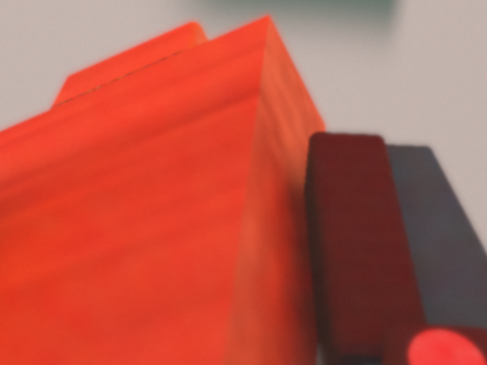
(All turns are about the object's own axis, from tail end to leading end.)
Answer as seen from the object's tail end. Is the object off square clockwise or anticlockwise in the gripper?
Anticlockwise
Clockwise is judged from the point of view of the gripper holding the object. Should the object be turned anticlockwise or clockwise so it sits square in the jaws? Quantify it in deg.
Clockwise, 27.6 degrees
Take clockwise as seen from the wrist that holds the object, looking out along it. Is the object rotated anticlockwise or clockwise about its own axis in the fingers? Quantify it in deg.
Anticlockwise, 27.6 degrees
